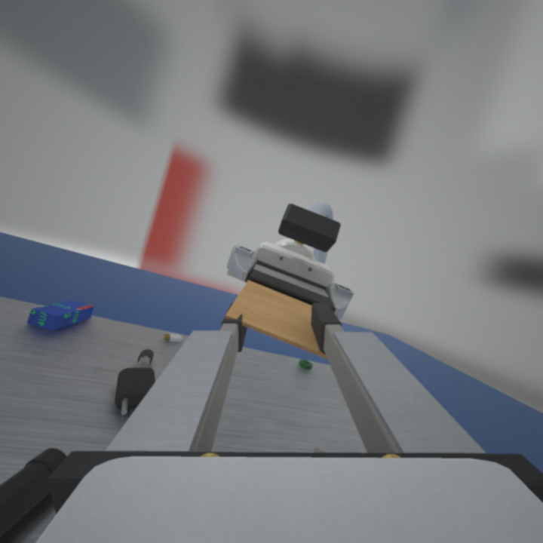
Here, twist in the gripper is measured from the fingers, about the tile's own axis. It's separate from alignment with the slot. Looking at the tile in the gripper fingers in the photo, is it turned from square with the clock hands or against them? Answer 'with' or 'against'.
with

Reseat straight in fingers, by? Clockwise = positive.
-21°

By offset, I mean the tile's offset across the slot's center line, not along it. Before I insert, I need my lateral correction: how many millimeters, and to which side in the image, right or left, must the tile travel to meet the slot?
3 mm, right

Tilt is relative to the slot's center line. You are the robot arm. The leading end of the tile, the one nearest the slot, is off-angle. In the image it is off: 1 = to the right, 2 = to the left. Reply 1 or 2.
1

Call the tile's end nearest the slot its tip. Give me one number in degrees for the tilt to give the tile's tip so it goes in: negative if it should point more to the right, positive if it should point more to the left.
+3°

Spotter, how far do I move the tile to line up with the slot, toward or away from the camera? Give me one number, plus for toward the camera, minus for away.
-2 mm

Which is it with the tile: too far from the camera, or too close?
Too close to the camera, 2 mm.
